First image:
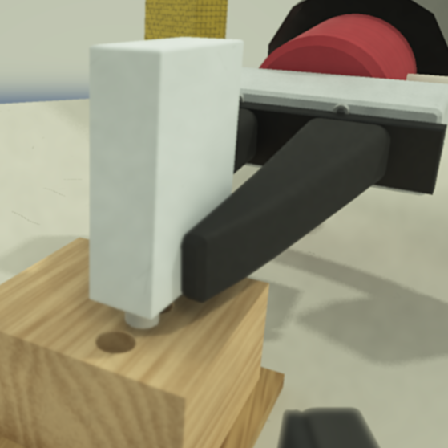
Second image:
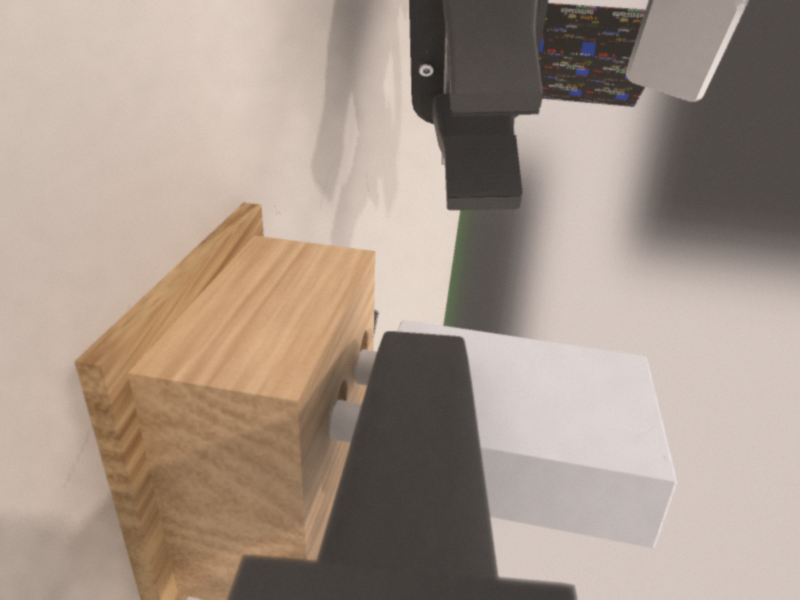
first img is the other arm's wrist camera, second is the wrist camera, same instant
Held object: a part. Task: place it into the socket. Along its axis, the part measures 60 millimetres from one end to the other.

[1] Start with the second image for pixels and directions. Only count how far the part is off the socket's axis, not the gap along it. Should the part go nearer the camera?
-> No
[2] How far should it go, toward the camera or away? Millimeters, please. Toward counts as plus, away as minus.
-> -8.1 mm
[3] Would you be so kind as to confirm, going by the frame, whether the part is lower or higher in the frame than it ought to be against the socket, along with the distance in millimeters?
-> Lower, 4.0 mm
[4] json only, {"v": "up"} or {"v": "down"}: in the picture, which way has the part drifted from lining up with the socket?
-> {"v": "down"}
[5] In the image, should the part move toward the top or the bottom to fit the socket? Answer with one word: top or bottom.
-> top
